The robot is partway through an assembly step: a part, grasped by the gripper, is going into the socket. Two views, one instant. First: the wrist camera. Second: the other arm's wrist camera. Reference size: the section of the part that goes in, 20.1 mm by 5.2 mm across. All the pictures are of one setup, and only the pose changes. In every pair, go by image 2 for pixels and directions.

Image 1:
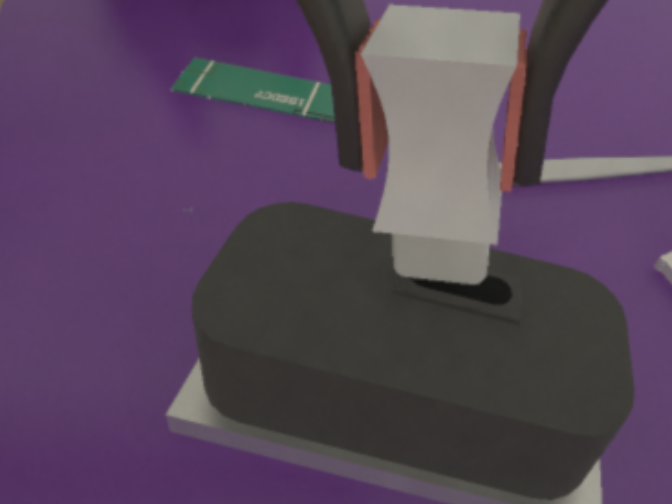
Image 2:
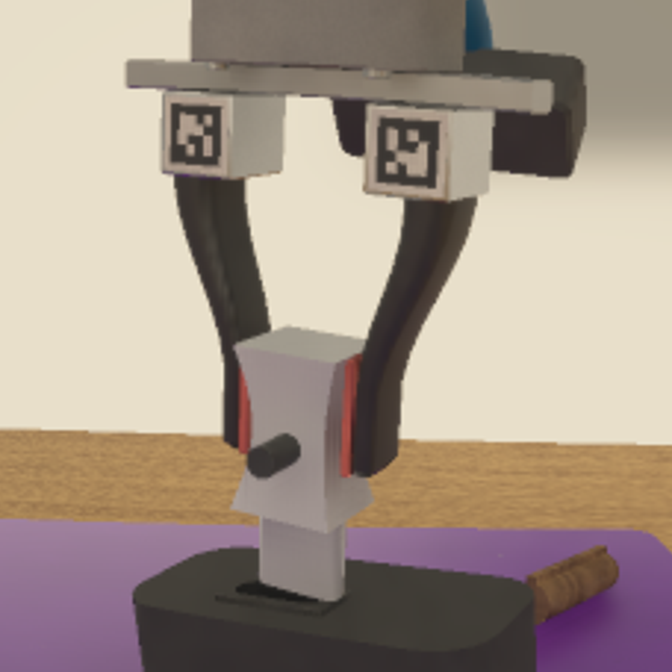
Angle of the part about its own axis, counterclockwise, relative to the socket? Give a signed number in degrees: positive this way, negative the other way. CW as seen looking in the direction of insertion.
2

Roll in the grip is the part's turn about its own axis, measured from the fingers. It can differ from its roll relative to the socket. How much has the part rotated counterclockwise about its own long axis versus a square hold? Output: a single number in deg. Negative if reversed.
0

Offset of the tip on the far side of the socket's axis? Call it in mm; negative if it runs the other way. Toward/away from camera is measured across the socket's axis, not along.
-3

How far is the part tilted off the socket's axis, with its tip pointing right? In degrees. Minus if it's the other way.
-7

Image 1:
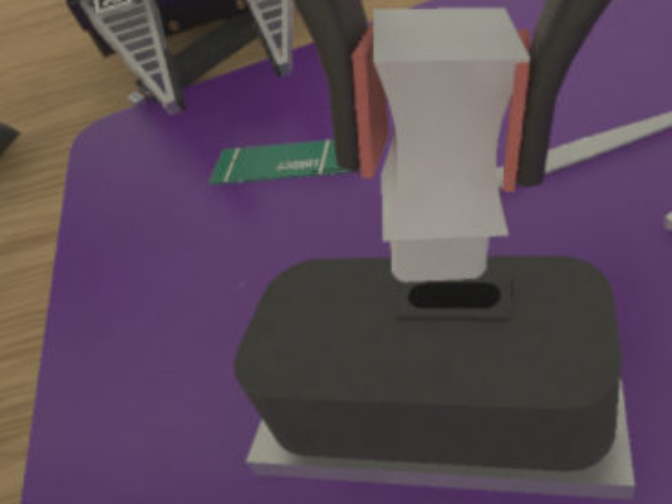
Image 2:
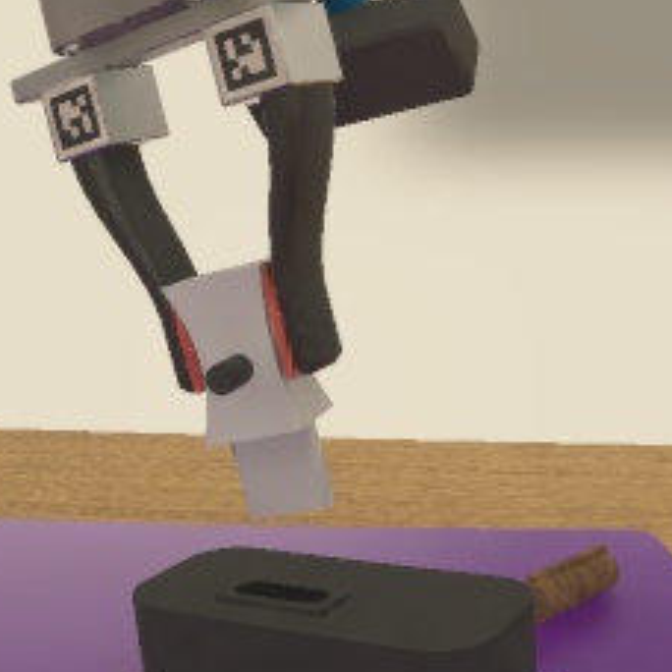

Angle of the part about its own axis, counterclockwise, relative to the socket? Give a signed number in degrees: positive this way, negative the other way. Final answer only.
13

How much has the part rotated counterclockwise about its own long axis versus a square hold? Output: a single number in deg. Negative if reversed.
13

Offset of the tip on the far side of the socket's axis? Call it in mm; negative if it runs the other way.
6

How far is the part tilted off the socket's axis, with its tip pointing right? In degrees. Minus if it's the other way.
10

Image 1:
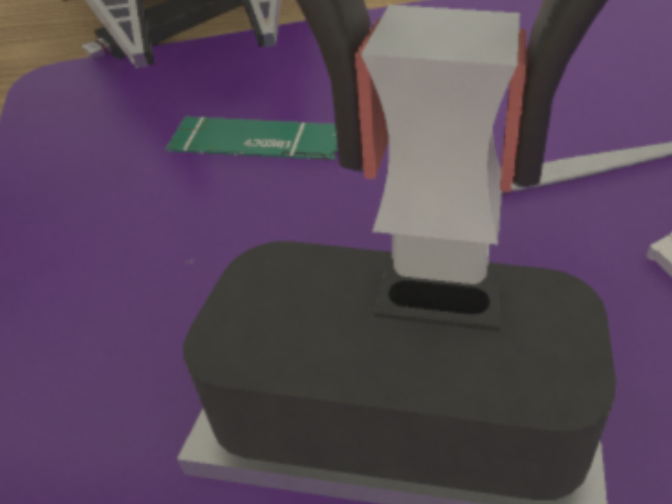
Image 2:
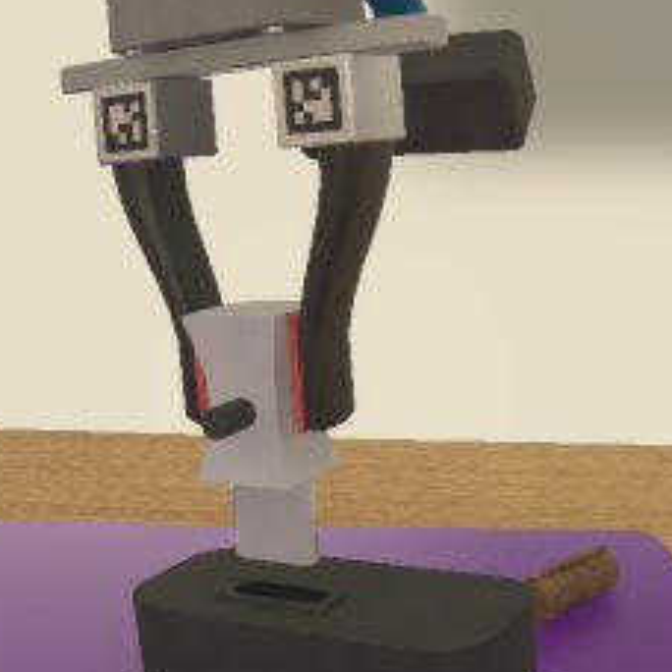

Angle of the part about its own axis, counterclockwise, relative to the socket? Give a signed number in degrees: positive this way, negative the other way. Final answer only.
0

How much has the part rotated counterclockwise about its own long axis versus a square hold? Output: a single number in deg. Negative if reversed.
0

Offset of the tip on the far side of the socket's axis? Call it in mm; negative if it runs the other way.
0

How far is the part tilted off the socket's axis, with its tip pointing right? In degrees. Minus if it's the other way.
0

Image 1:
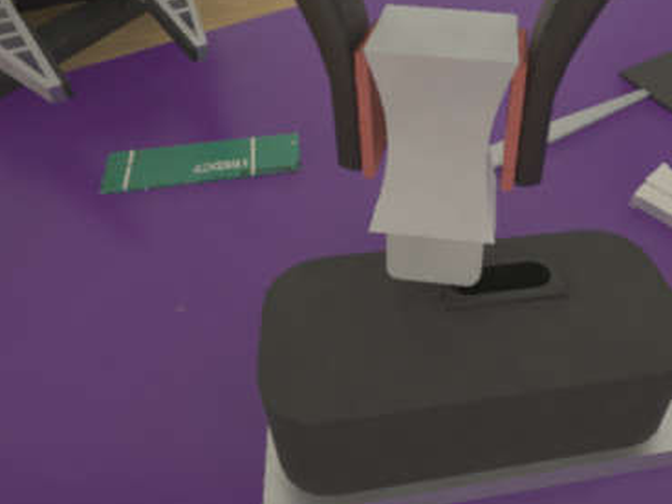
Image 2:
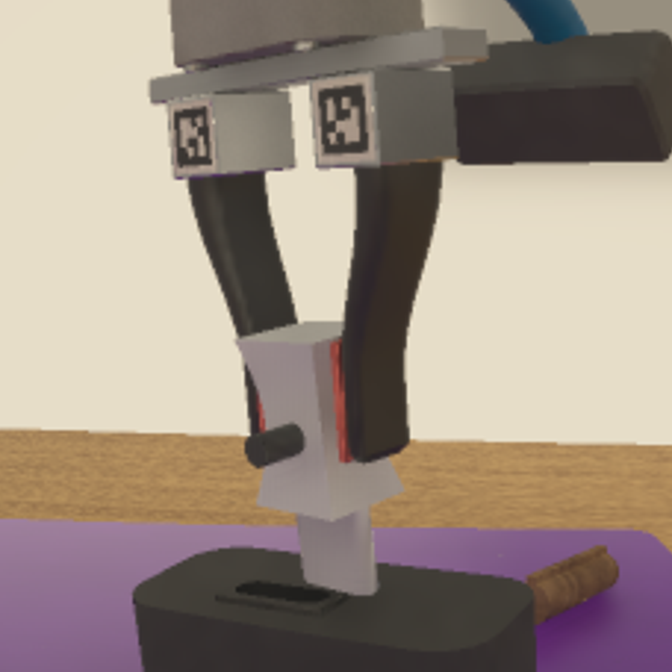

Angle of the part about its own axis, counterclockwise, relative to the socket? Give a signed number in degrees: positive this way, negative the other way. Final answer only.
-15

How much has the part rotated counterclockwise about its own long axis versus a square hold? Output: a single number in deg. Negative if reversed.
2

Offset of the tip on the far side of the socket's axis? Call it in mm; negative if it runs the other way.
-9

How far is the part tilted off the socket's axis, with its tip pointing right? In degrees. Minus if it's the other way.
2

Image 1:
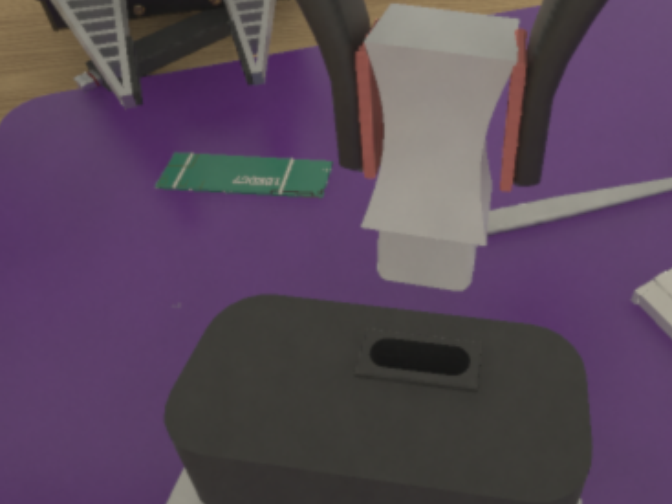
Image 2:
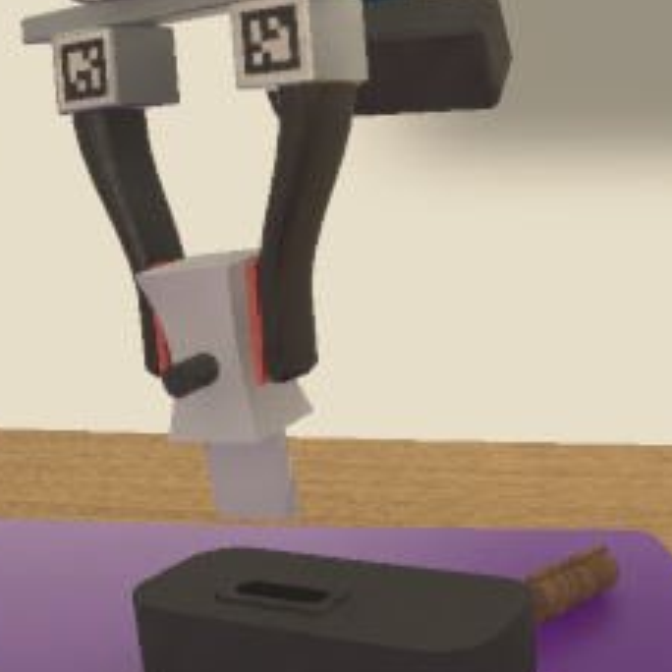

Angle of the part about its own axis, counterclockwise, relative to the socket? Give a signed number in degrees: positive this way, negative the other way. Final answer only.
0

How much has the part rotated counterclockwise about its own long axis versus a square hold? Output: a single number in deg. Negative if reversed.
0

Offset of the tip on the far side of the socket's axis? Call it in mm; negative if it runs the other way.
-5

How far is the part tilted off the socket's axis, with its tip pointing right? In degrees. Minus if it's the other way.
5

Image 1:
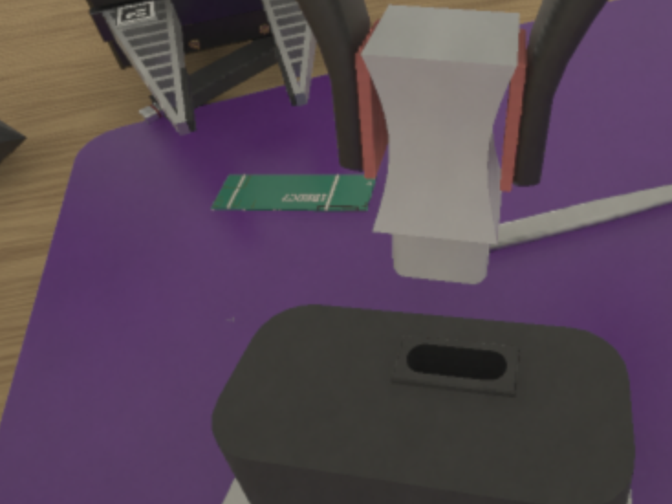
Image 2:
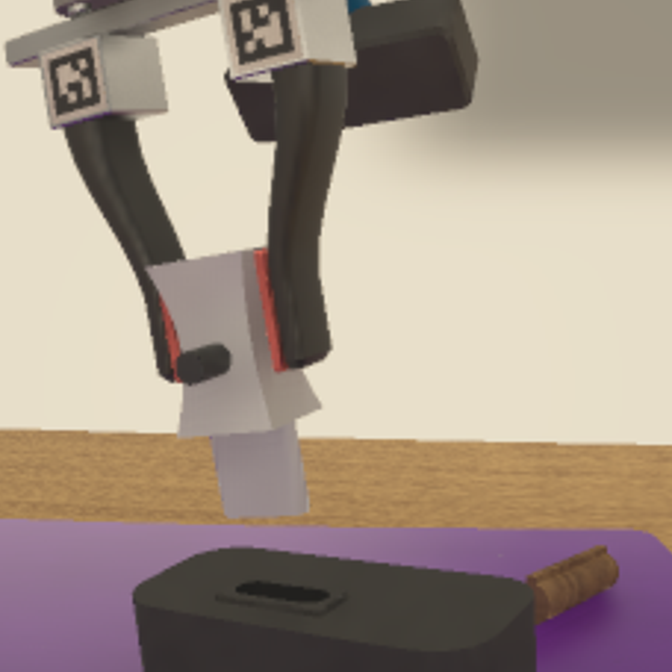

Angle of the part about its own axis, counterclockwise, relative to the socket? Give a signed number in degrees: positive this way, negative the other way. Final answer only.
3

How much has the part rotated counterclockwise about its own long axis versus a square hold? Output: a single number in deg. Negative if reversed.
0

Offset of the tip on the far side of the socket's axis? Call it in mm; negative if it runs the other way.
-8

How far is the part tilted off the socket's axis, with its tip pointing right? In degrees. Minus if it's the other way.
5
